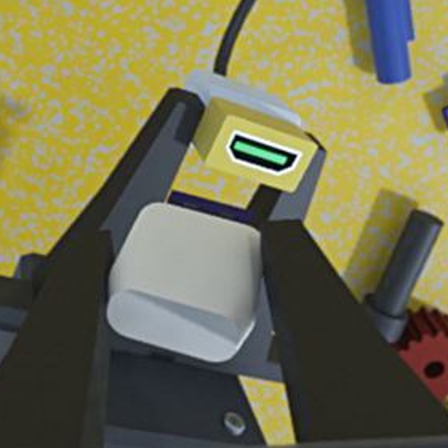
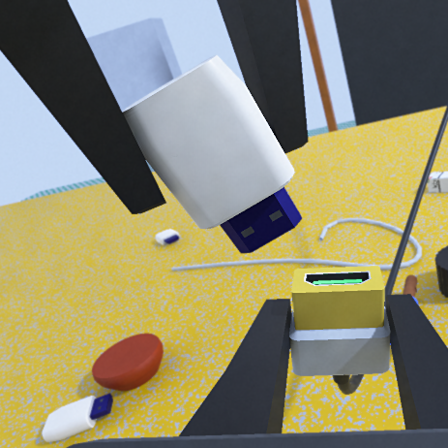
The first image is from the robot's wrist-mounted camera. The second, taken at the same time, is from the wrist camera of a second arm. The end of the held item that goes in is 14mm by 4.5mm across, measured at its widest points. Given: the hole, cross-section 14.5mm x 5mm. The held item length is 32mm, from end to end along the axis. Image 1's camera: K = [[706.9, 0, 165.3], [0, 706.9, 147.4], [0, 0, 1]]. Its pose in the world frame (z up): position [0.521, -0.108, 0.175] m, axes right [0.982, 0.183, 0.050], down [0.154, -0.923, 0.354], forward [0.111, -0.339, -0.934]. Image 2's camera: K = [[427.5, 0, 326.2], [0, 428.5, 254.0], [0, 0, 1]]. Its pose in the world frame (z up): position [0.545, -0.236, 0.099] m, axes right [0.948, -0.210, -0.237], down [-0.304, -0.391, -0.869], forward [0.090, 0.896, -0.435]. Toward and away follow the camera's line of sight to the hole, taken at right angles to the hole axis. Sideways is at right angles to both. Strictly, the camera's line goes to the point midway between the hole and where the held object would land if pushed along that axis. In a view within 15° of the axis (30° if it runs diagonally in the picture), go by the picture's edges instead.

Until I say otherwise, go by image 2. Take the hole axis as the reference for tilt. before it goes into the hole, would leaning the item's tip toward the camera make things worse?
no
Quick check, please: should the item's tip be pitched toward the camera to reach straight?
Yes
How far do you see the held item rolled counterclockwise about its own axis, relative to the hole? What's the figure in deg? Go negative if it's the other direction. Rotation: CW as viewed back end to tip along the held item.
13.0
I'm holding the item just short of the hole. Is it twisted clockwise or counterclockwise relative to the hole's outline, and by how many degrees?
Counterclockwise, 13.0 degrees.
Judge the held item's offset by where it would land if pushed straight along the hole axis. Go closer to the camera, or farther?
Farther.
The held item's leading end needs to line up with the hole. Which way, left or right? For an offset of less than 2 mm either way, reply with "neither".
right
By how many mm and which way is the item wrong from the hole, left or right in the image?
13.2 mm left
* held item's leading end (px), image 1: (209, 210)
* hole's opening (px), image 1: (262, 154)
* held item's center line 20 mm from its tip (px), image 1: (188, 274)
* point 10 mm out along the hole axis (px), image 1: (281, 179)
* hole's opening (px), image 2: (337, 278)
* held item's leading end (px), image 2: (271, 235)
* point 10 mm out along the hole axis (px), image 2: (335, 238)
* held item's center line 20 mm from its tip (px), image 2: (213, 148)
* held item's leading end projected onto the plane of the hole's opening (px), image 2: (279, 298)
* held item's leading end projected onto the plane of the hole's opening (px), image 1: (187, 171)
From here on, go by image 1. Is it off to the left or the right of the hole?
left
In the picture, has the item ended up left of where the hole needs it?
Yes
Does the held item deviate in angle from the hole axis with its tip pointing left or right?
right
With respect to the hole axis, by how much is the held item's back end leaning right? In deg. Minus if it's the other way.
-19.3
